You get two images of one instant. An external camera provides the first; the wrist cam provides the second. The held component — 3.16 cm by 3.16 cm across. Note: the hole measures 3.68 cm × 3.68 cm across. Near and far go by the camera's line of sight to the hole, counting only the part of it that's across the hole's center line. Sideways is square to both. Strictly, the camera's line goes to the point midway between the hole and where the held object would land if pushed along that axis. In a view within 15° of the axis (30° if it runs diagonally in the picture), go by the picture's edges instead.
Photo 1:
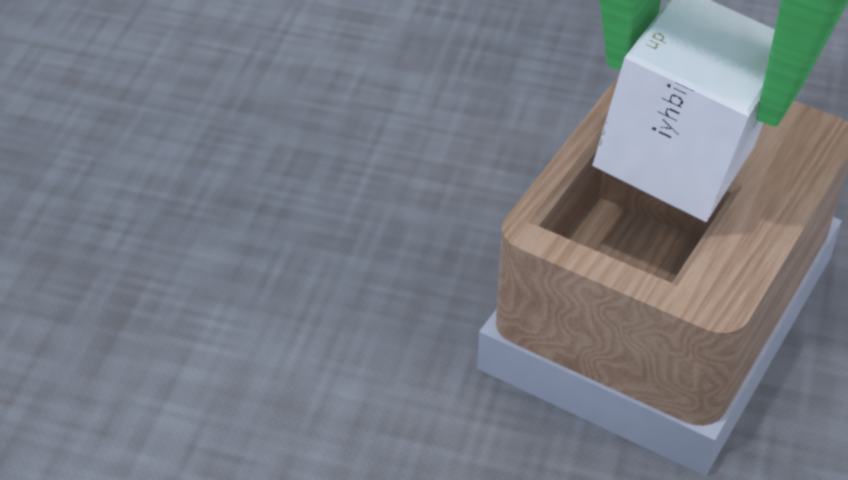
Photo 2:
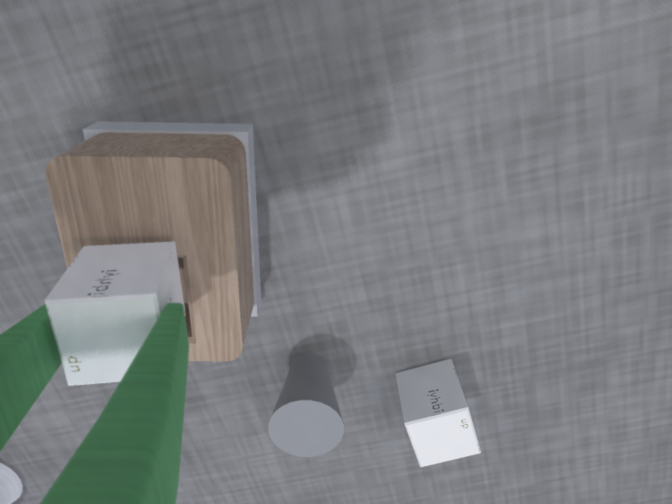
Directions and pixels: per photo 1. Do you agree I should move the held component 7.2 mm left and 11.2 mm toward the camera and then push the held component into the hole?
Not yet. Tilt the held component's tail end 7 degrees left and 2 degrees away from the camera, pivoting on its leading end. Then make that move, and slide it straight in.
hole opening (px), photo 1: (637, 203)
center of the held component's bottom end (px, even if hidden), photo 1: (673, 158)
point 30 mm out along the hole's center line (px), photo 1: (651, 115)
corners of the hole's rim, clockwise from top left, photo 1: (604, 136), (732, 187), (673, 277), (538, 220)
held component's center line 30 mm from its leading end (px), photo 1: (703, 73)
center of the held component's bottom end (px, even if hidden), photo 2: (137, 280)
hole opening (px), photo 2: (140, 300)
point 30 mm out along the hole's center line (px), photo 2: (110, 346)
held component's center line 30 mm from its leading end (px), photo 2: (117, 326)
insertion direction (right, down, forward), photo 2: [0.00, -0.43, 0.90]
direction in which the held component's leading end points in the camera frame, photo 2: [-0.12, -0.43, 0.90]
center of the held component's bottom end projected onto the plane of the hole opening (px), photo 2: (143, 272)
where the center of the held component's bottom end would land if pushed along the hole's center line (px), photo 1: (670, 178)
